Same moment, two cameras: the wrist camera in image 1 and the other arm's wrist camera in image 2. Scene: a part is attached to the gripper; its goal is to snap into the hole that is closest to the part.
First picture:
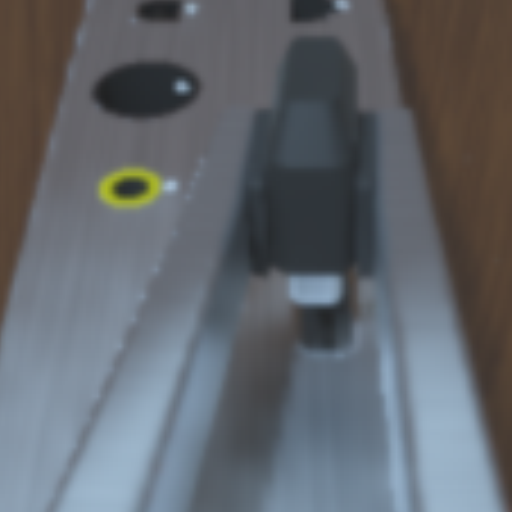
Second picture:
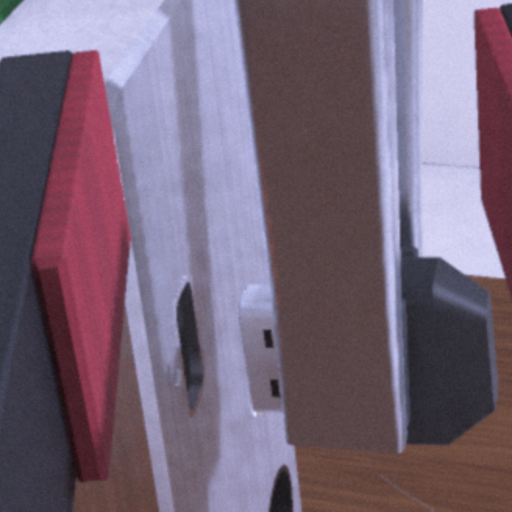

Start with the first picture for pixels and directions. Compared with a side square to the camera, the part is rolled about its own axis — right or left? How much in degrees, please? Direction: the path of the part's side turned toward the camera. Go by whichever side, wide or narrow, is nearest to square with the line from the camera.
4° left

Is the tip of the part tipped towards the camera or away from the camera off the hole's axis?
Away

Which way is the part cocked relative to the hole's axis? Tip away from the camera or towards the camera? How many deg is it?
2° away

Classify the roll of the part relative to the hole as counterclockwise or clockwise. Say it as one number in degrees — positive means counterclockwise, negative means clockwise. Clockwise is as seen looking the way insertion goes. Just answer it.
-5

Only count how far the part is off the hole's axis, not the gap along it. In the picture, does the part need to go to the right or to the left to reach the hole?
It needs to go to the right.

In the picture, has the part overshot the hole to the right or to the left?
It has overshot to the left.

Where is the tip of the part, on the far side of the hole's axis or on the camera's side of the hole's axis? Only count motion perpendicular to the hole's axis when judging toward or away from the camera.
Far side

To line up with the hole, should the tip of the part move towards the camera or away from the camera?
Towards
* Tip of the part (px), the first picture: (317, 262)
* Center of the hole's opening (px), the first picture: (326, 309)
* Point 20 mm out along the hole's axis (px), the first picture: (323, 193)
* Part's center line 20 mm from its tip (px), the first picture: (314, 142)
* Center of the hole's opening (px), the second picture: (189, 345)
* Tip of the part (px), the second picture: (250, 348)
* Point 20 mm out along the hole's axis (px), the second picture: (341, 352)
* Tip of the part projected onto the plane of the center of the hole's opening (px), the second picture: (192, 346)
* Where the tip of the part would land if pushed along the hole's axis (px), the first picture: (318, 305)
